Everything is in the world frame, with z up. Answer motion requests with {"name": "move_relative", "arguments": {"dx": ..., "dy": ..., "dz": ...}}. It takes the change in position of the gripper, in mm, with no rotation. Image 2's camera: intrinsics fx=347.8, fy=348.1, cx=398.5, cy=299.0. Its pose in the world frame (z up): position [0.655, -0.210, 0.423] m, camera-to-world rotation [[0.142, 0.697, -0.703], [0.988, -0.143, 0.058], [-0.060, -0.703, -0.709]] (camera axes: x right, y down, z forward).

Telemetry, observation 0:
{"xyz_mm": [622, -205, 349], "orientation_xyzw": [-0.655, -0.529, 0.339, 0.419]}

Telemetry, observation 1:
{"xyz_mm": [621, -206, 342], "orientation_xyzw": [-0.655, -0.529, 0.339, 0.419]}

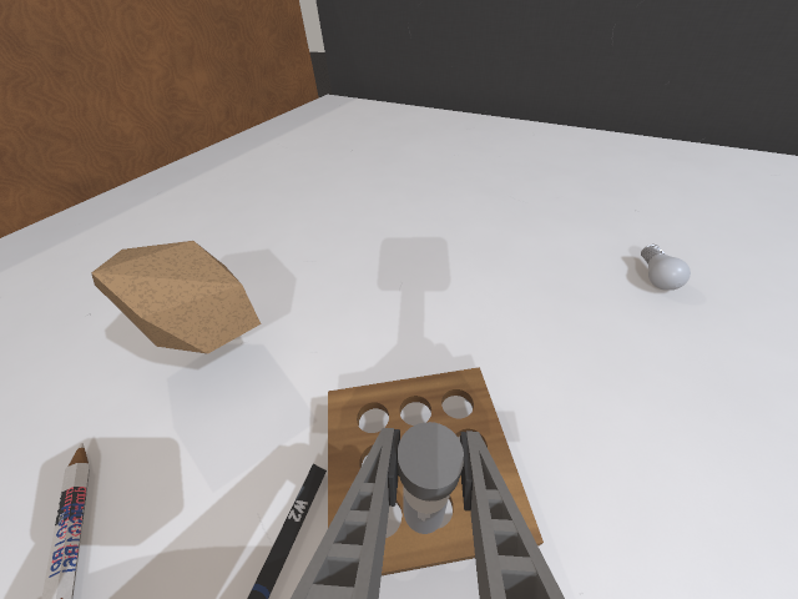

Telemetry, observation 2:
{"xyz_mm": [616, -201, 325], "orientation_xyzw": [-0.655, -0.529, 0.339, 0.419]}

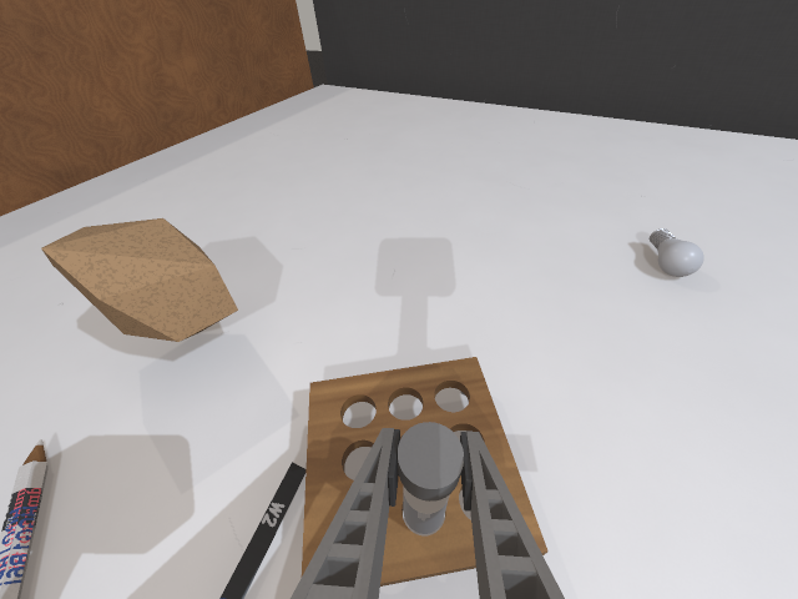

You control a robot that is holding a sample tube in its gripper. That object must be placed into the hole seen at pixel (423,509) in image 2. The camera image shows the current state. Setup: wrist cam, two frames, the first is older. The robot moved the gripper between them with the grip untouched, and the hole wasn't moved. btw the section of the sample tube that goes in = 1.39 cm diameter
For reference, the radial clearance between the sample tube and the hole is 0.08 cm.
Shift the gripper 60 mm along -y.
{"name": "move_relative", "arguments": {"dx": 0, "dy": -60, "dz": 0}}

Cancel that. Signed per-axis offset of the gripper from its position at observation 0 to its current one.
[-6, 4, -24]
